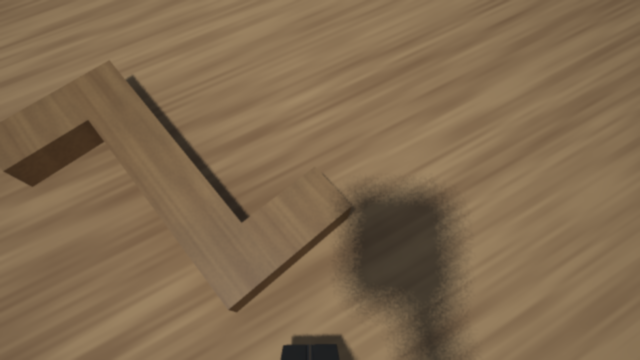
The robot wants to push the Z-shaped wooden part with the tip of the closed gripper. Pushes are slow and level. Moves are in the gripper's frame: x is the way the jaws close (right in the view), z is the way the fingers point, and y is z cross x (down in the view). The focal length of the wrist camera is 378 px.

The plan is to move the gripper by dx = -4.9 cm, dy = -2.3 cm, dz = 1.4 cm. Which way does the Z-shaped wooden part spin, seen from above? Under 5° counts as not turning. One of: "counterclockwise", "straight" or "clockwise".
clockwise

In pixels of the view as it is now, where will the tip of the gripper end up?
[167, 274]
